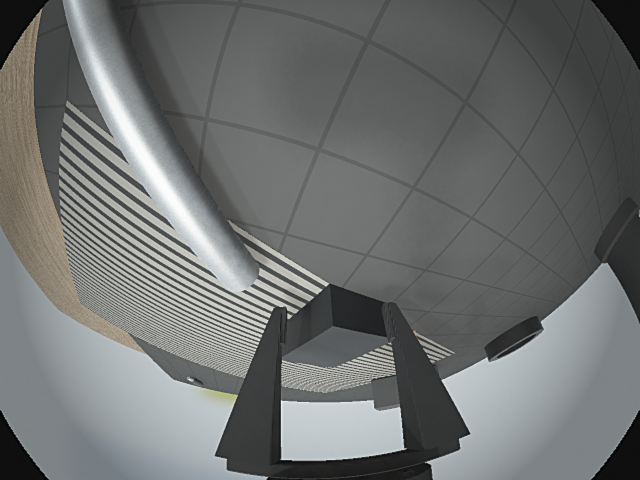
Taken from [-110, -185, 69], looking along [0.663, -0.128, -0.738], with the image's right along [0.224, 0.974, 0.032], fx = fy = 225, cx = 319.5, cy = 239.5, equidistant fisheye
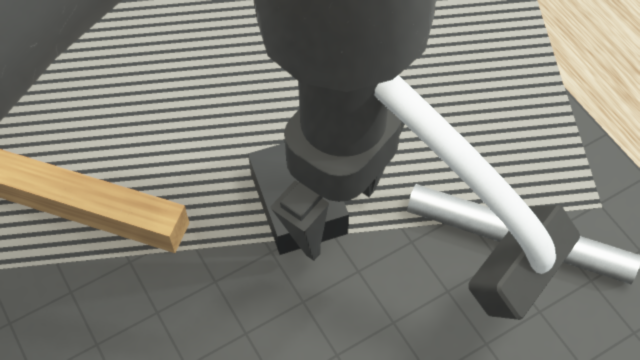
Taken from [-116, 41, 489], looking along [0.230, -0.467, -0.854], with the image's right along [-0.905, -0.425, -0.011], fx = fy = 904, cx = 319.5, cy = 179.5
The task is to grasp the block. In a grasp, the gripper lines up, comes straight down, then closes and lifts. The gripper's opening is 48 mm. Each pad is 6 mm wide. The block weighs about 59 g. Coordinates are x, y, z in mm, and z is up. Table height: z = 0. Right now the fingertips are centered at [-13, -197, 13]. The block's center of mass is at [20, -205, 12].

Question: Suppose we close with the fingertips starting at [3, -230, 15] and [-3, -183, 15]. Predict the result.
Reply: A finger hits the block on the way in.
